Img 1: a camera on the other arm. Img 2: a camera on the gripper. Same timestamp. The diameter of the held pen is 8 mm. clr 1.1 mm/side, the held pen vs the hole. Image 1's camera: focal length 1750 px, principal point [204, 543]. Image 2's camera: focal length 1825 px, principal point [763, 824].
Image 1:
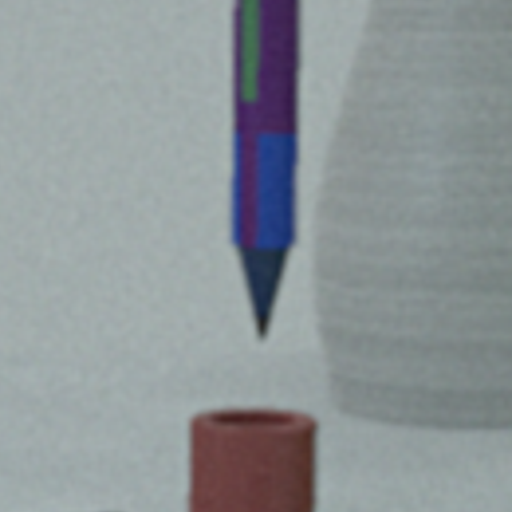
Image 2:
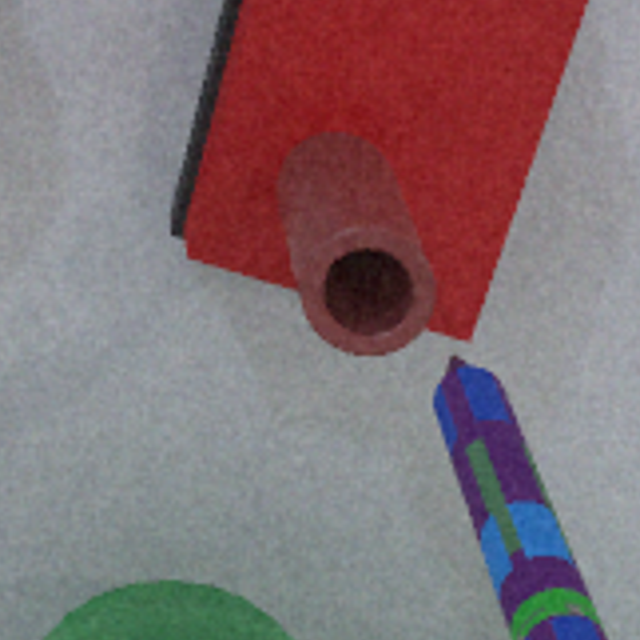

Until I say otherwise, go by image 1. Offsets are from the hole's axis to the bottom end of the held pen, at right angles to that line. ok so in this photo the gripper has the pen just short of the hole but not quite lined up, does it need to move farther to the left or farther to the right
farther to the left
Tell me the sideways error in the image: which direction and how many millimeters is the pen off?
Right, 0.9 mm
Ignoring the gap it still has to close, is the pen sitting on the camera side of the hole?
No
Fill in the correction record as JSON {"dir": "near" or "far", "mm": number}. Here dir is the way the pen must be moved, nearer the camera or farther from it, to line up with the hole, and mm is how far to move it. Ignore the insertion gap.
{"dir": "near", "mm": 9.5}
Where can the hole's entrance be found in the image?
[253, 418]
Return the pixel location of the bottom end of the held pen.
[262, 340]
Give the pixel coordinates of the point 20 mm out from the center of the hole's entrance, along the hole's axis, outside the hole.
[255, 246]
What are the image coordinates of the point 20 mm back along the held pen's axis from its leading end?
[264, 172]
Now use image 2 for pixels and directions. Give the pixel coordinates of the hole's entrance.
[369, 294]
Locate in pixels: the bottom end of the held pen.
[453, 358]
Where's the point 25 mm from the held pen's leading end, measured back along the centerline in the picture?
[490, 456]
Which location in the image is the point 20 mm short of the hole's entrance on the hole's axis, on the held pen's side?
[391, 365]
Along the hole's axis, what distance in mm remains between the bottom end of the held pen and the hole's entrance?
7.9 mm
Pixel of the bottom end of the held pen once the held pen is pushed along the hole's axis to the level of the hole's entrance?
[443, 330]
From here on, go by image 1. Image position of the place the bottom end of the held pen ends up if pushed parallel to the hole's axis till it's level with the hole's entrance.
[261, 404]
